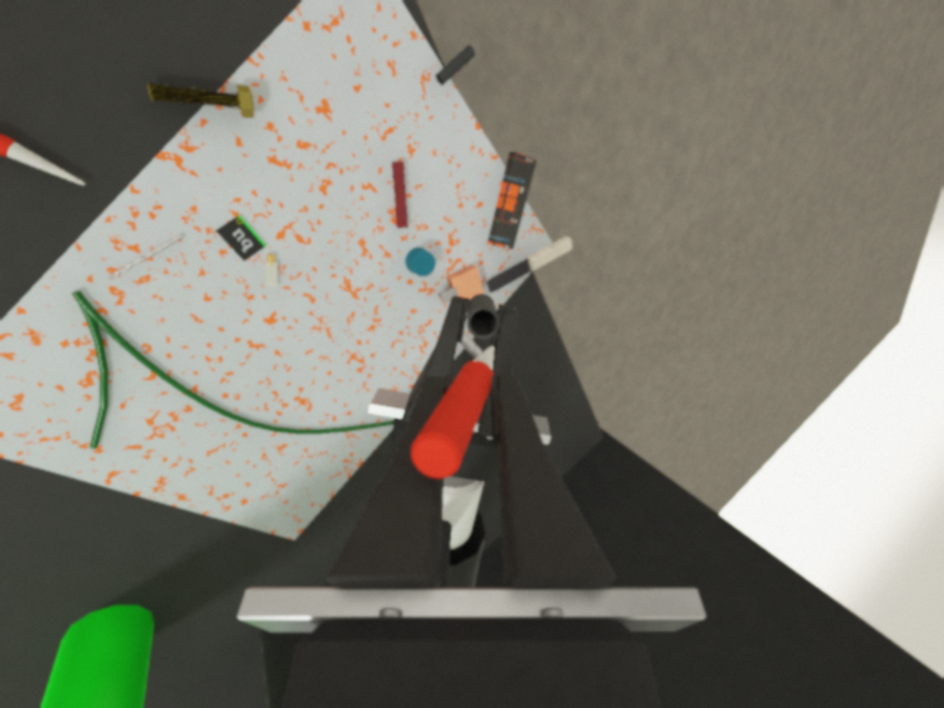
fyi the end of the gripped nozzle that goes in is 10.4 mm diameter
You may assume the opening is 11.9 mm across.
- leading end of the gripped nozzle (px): (491, 348)
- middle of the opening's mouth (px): (483, 323)
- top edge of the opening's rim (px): (483, 309)
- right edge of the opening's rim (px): (496, 323)
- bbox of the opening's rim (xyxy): [470, 310, 496, 335]
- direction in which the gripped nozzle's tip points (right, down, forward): [0.19, -0.28, 0.94]
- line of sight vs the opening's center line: 12 degrees
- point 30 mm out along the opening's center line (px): (485, 340)
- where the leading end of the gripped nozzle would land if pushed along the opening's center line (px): (491, 347)
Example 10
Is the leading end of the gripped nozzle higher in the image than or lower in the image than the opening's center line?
lower
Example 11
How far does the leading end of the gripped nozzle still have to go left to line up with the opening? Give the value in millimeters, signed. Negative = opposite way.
3.8
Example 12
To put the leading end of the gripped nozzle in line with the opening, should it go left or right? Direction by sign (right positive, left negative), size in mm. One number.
-3.8
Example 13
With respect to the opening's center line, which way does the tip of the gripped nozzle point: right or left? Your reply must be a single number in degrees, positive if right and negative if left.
10
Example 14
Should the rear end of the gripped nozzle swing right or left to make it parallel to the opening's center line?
right
